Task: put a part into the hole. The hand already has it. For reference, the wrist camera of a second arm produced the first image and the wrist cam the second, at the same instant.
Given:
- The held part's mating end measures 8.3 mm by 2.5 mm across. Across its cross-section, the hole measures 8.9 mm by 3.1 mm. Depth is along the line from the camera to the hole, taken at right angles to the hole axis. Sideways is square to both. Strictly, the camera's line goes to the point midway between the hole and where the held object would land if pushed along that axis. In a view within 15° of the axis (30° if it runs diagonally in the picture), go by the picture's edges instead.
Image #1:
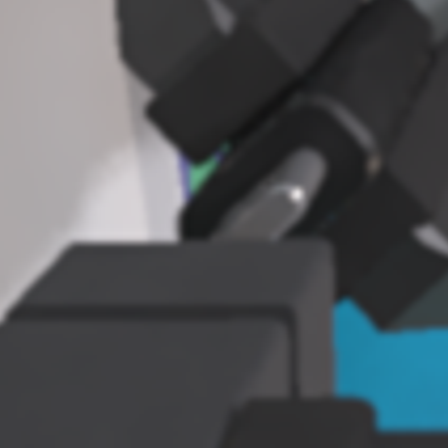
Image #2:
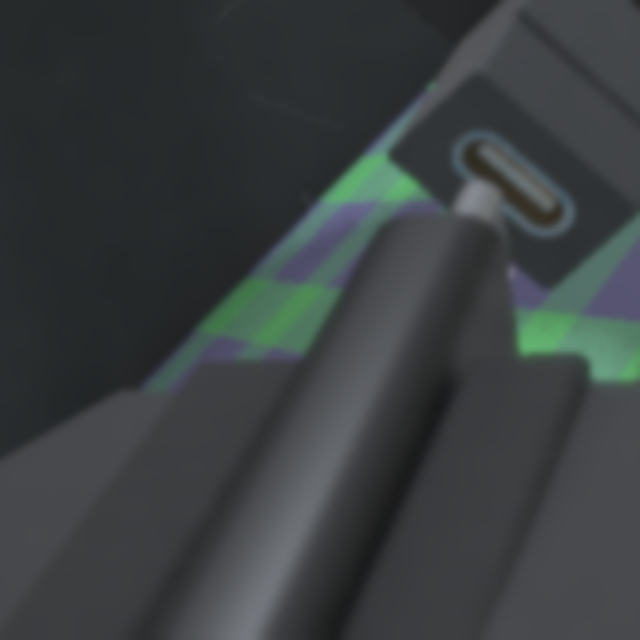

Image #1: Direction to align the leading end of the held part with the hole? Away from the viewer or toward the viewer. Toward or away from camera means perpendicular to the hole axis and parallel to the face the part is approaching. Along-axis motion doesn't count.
Away
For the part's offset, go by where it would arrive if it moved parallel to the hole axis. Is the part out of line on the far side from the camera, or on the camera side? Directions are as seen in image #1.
On the camera side, 1.6 mm.
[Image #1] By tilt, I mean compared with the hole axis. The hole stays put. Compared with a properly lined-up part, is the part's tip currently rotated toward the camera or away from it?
The tip is rotated 3° toward the camera.
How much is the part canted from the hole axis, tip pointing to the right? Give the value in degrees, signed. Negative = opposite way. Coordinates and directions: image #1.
1
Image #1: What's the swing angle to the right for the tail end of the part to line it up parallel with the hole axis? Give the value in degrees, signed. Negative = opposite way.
1
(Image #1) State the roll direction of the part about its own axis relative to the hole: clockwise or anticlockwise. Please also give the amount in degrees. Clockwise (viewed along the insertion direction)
Clockwise, 42°
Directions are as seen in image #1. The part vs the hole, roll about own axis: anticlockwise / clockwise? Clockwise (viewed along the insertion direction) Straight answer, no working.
Clockwise
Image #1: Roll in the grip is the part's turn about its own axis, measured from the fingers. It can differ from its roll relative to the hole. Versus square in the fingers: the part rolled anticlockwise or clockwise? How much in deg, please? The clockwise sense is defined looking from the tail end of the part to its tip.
0°
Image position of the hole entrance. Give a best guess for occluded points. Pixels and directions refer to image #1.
(200, 321)
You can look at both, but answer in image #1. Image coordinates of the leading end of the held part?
(248, 236)
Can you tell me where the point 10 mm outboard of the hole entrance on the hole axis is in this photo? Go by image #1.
(249, 247)
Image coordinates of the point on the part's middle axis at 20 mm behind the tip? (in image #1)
(314, 133)
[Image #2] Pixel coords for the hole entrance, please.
(513, 184)
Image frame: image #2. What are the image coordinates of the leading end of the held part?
(487, 234)
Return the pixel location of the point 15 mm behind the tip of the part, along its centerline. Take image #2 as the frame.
(405, 415)
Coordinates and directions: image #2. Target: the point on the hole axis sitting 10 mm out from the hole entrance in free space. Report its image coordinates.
(468, 274)
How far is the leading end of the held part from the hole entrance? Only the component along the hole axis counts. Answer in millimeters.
8.0 mm
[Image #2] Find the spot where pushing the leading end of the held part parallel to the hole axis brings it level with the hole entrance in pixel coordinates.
(522, 165)
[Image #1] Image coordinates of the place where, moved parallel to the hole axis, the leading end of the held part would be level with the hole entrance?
(209, 295)
